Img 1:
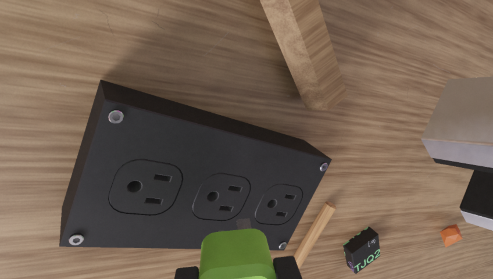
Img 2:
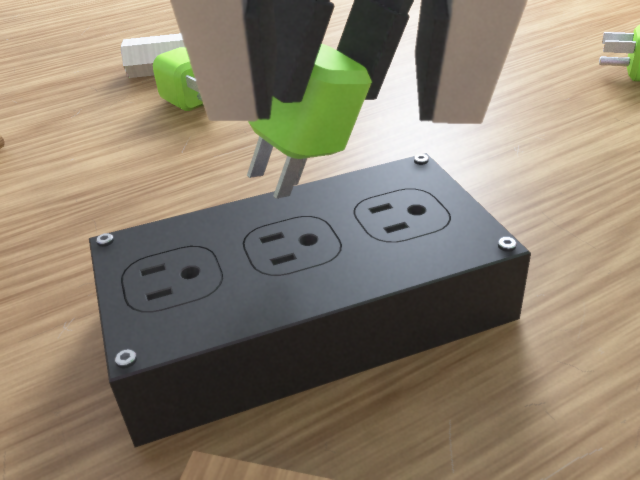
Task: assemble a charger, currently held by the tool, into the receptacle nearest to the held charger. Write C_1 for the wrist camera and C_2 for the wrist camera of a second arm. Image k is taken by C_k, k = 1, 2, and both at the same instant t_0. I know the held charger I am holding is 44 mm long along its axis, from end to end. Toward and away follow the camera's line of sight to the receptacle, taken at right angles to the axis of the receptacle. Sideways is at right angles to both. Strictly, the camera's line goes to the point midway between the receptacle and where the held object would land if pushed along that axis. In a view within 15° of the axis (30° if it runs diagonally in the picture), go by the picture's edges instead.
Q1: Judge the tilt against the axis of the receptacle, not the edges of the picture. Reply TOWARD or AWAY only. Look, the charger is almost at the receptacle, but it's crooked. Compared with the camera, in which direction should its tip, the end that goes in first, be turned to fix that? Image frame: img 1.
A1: TOWARD
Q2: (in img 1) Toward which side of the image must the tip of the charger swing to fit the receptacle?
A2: Left
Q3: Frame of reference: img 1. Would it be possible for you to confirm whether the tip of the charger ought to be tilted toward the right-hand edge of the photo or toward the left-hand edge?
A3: It ought to be tilted toward the left-hand edge.
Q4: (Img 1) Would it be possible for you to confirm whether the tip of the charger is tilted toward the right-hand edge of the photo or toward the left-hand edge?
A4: It is tilted toward the right-hand edge.
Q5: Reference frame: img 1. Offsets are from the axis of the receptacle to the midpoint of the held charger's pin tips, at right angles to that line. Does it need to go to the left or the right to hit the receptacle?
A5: right
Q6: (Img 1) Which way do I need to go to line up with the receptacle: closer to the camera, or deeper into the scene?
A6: Closer to the camera.
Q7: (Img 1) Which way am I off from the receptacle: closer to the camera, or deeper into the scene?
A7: Deeper into the scene.
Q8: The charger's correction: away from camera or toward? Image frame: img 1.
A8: Toward the camera.
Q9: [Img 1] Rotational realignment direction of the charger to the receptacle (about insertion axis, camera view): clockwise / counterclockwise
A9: clockwise
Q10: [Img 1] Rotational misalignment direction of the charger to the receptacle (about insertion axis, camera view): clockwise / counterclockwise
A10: counterclockwise
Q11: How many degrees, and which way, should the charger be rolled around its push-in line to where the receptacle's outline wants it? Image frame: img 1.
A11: 26° clockwise.
